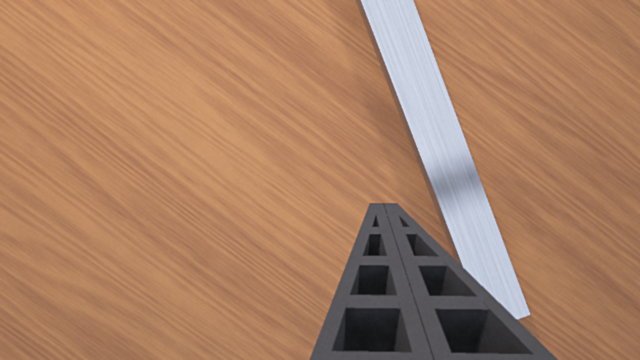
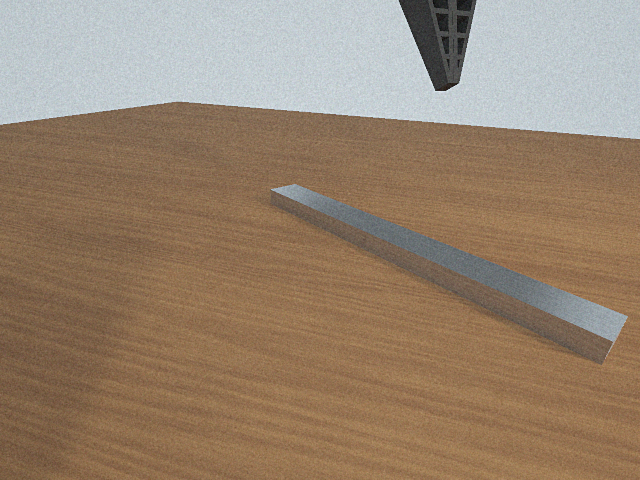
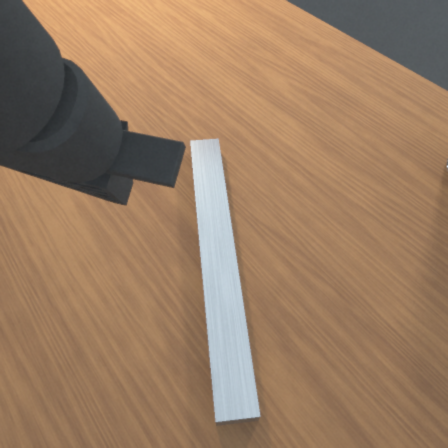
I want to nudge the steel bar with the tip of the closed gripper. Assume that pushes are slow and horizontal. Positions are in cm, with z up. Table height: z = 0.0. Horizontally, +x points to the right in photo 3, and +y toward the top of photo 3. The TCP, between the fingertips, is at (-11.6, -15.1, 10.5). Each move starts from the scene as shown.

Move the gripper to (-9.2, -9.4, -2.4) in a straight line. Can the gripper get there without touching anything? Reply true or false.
false

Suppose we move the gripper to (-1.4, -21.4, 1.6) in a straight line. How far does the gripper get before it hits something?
All the way

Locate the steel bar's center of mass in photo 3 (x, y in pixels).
(217, 251)

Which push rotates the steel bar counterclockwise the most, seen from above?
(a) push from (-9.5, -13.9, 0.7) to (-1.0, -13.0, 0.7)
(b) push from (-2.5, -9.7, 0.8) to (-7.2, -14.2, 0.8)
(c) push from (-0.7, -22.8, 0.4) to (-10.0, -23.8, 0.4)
(a)

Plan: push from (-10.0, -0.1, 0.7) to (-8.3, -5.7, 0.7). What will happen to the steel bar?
It slides along with almost no turn.

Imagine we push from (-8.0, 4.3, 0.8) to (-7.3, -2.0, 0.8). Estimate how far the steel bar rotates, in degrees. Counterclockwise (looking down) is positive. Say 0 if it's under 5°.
0

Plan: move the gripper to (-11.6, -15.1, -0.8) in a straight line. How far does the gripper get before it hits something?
About 10.3 cm

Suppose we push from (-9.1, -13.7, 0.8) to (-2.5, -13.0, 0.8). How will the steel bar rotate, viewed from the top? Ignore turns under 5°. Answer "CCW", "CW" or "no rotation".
CCW

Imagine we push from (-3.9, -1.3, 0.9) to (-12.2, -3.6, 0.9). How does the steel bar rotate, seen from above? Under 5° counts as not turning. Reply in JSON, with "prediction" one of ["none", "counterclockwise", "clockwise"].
{"prediction": "counterclockwise"}

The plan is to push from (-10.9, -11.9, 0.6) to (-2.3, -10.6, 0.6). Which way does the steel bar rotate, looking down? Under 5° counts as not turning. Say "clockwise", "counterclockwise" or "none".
clockwise

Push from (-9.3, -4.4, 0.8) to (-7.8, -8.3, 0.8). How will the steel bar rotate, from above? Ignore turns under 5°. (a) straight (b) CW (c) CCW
a
